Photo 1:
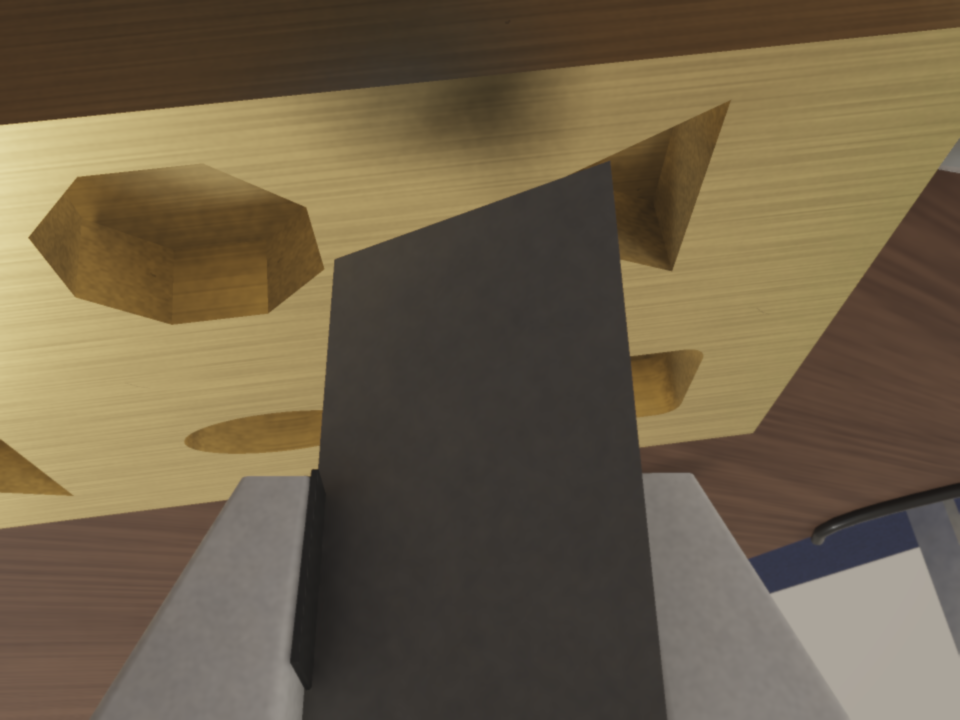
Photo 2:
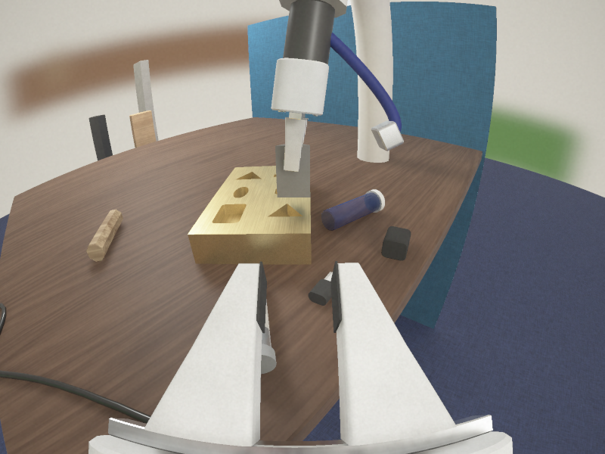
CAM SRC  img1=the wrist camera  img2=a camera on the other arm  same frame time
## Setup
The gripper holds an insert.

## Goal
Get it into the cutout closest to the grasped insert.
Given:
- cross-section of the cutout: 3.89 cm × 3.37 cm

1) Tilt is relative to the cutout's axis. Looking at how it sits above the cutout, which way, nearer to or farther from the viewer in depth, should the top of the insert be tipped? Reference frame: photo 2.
Toward the viewer
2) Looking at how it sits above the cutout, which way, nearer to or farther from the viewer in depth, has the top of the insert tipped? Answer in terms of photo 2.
Away from the viewer
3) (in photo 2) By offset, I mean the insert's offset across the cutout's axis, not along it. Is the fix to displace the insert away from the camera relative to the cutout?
No
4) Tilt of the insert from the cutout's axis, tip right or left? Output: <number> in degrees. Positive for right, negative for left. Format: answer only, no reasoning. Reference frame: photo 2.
-1.0
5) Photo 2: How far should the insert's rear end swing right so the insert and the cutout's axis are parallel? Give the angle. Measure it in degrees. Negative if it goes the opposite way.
-1.0
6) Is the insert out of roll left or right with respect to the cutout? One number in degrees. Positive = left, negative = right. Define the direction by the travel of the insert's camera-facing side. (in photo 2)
+0.9
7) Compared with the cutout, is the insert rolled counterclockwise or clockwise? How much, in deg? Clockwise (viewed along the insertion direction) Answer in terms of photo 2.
0.9° clockwise
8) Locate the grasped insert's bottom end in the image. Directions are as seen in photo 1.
[504, 258]
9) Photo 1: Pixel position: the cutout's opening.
[620, 205]
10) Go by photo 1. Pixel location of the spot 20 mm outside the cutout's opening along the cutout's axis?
[651, 327]
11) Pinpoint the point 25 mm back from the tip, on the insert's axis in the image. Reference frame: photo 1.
[510, 443]
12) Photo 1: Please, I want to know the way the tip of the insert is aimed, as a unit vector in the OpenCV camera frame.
[-0.01, -0.89, 0.46]
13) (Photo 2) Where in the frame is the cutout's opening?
[285, 211]
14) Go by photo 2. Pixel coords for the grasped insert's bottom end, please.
[294, 194]
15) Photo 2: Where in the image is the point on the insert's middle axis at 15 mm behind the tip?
[293, 182]
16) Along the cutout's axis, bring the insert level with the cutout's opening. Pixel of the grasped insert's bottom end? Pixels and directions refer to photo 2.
[294, 204]
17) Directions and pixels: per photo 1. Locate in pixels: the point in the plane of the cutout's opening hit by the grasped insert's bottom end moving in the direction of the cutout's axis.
[490, 179]
